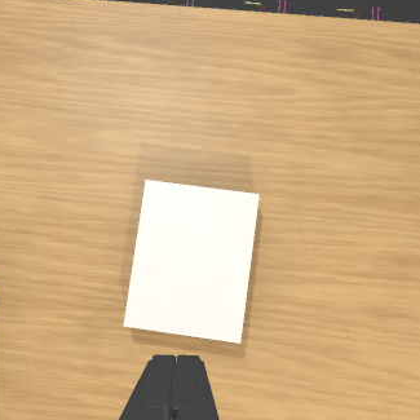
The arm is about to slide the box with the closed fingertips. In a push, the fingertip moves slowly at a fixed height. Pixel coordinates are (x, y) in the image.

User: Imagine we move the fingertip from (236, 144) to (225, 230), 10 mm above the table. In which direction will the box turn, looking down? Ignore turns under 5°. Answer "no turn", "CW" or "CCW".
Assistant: CW
